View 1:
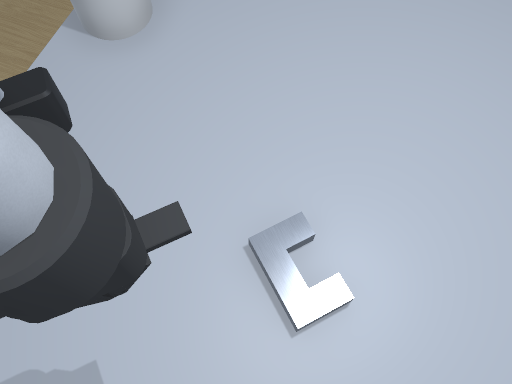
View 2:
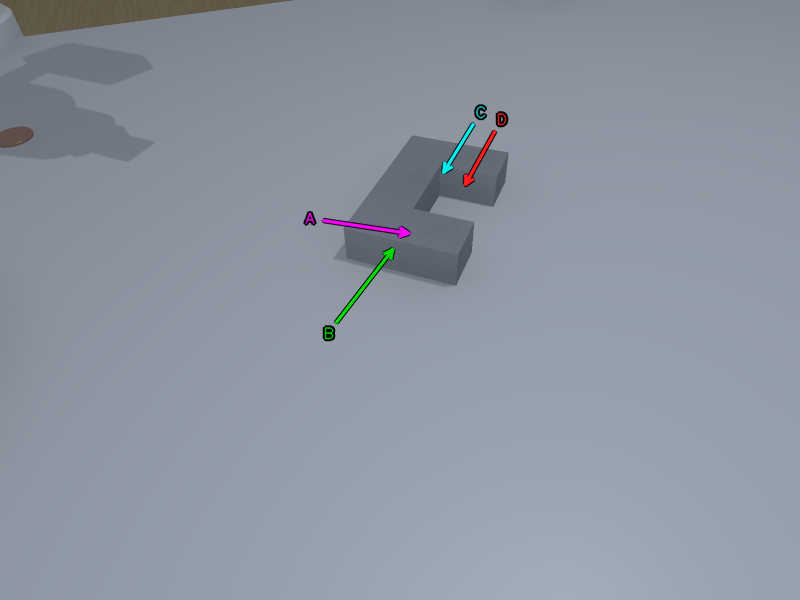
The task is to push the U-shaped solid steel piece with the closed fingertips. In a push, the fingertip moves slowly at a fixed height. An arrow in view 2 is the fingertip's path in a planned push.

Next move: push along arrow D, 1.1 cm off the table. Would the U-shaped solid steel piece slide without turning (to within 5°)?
No.

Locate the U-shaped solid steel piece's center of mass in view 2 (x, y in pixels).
[424, 201]
